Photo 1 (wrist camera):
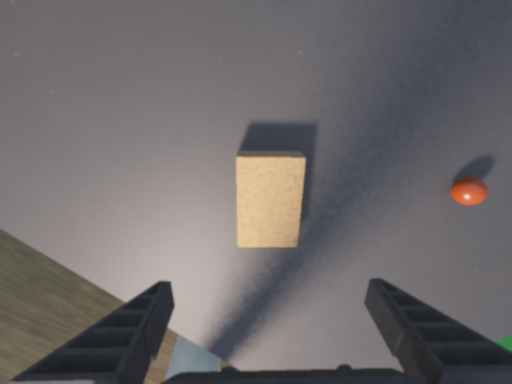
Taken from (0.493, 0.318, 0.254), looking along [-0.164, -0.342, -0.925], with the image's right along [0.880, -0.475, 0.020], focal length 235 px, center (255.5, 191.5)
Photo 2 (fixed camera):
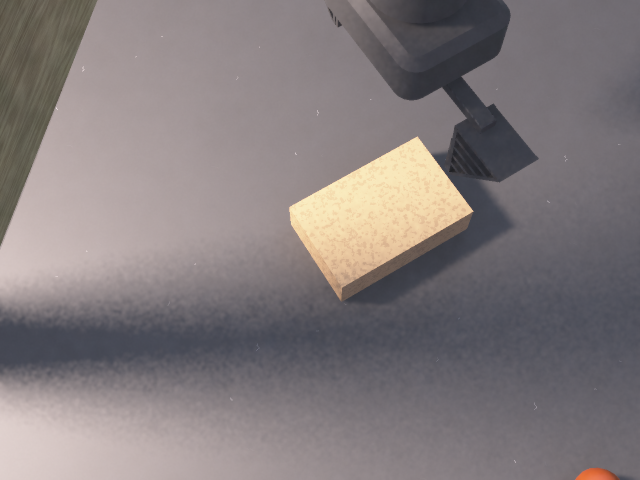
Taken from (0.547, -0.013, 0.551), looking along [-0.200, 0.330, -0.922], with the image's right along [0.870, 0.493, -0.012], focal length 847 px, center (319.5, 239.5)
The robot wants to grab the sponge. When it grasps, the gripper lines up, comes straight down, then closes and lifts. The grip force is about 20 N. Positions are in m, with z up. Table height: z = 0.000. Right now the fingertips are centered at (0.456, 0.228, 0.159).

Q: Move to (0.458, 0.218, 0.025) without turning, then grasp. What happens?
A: It's held firmly, and lifts cleanly.

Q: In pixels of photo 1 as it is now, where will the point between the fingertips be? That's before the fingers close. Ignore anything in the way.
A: (267, 201)

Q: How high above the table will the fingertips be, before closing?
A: 0.025 m

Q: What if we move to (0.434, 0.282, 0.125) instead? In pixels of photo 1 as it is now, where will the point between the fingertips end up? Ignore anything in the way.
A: (193, 203)

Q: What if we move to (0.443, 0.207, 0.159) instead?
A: (267, 324)

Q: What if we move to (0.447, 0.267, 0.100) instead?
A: (227, 197)

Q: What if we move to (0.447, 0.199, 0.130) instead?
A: (274, 292)

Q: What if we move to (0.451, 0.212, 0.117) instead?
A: (269, 265)

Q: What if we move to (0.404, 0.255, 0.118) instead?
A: (182, 249)

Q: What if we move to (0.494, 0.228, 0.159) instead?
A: (336, 264)
